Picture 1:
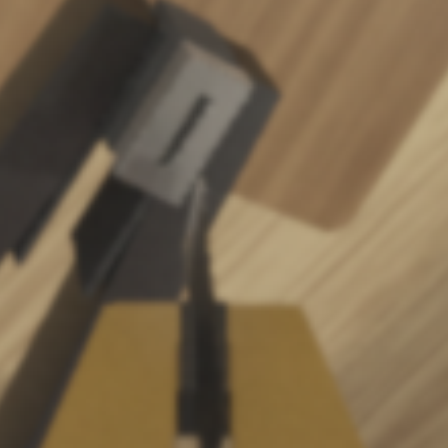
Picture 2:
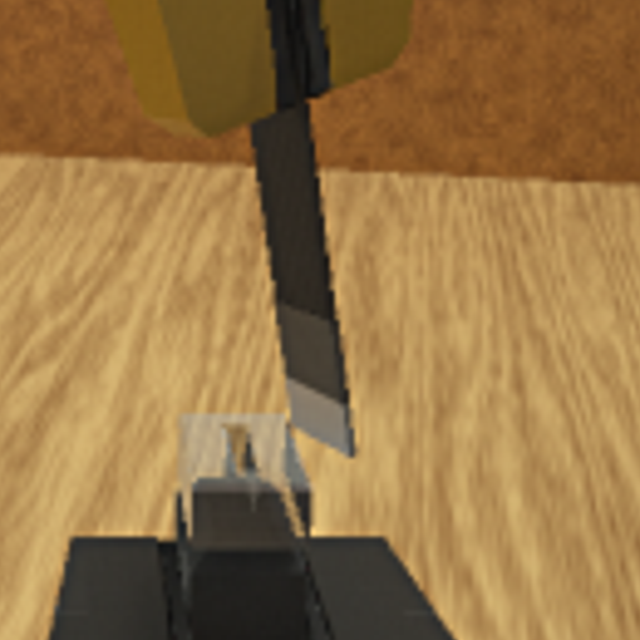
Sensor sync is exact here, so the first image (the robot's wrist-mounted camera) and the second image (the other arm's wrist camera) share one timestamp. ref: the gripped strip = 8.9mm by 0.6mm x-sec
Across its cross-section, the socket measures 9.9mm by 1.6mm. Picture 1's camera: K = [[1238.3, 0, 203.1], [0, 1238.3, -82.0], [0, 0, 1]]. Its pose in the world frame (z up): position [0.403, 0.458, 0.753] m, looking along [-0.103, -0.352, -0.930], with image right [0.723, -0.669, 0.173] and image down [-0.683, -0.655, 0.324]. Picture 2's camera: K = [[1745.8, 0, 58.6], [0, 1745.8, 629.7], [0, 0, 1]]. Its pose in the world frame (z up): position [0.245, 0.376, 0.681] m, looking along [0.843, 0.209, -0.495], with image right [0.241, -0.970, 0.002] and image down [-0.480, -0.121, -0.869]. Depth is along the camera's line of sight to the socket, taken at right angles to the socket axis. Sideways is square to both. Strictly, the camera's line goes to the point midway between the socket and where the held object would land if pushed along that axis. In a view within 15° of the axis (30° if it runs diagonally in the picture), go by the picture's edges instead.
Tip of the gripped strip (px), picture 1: (193, 212)
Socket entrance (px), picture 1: (184, 132)
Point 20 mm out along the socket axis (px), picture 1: (222, 216)
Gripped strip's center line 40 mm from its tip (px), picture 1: (209, 403)
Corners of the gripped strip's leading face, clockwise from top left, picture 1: (198, 176), (203, 177), (188, 247), (184, 247)
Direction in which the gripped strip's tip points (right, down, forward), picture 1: [-0.04, -0.17, 0.98]
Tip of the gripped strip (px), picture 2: (323, 440)
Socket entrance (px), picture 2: (242, 446)
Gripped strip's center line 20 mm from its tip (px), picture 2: (285, 168)
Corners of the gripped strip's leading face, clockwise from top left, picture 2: (292, 426), (298, 424), (356, 455), (349, 457)
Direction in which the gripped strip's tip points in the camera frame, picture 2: [0.20, 0.88, 0.43]
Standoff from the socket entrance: 3 mm
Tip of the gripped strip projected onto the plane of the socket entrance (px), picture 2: (320, 479)
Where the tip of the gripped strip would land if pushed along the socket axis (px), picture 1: (188, 200)
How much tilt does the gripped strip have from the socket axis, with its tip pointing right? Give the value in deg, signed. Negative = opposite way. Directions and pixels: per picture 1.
6.9
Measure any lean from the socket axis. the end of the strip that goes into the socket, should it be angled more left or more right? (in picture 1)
left
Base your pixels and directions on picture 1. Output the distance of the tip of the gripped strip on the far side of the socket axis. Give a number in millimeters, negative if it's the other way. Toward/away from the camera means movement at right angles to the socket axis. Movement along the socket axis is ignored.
8
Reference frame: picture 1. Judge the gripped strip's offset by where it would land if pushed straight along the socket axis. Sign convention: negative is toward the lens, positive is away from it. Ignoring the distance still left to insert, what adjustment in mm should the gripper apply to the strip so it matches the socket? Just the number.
-8
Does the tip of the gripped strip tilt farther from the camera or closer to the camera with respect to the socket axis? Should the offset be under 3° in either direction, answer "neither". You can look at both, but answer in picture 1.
Farther
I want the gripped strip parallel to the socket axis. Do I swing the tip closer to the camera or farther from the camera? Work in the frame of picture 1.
Closer
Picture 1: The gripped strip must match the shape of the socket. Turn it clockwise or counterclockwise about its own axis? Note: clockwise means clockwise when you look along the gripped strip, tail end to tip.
Clockwise
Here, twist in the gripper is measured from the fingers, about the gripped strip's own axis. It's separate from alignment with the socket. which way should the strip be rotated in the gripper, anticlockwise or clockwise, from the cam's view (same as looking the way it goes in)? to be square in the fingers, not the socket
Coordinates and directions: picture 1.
anticlockwise
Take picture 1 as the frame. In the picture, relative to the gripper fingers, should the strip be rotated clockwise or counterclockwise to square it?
It should be rotated counterclockwise.
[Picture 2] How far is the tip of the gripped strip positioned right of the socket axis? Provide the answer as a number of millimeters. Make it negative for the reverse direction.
6
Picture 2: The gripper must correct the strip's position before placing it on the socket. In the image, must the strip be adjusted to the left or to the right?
To the left
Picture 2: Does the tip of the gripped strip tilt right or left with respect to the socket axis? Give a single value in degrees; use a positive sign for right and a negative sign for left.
11.1
